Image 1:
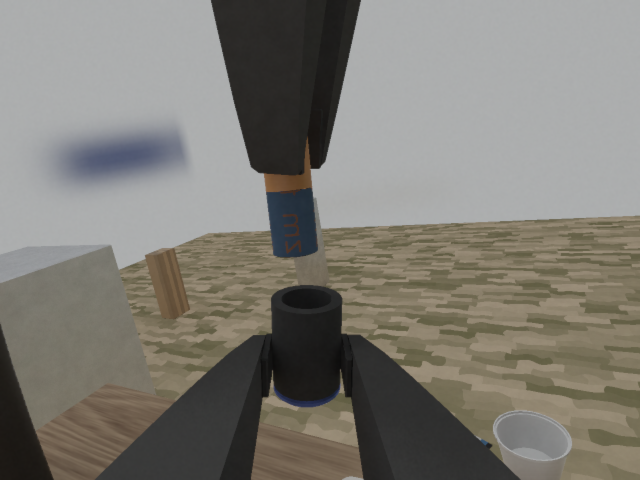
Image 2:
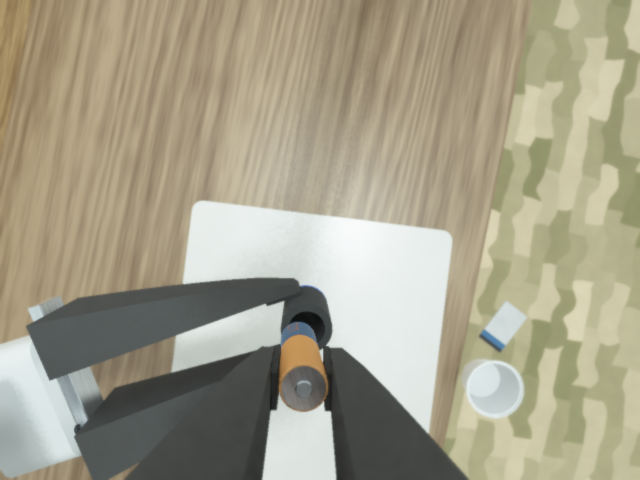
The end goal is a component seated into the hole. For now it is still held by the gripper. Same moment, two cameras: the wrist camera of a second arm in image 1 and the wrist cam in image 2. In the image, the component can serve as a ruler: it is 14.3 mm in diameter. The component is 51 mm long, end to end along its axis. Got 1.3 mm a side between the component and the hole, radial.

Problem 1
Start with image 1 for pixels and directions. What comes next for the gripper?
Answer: Swing the component's tail end 5.4 deg to the right and 4.2 deg nearer to the camera, pivoting on its tip. Shift the component 0.0034 m to the right and 0.0029 m further from the camera. Then guide it straight in.
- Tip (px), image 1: (295, 252)
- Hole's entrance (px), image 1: (306, 298)
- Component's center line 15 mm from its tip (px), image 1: (290, 205)
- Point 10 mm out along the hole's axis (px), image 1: (306, 269)
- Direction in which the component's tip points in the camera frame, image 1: [0.10, 0.98, 0.19]
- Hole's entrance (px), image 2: (306, 329)
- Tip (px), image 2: (298, 338)
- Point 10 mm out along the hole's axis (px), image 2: (307, 337)
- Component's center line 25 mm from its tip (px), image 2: (300, 359)
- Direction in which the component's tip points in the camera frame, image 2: [-0.05, -0.04, 1.00]
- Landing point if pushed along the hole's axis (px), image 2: (298, 324)
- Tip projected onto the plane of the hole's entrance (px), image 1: (296, 301)
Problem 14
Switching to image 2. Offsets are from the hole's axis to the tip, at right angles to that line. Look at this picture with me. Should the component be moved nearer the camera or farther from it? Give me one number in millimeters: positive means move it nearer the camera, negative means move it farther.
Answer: -2.4 mm
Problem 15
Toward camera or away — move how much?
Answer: 2.4 mm away from the camera.
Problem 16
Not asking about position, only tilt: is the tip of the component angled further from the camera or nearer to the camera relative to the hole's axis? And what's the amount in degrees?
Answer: Further, 6.4 deg
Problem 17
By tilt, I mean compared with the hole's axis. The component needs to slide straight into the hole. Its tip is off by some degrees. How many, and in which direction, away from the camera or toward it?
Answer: 6.4 degrees, away from the camera.
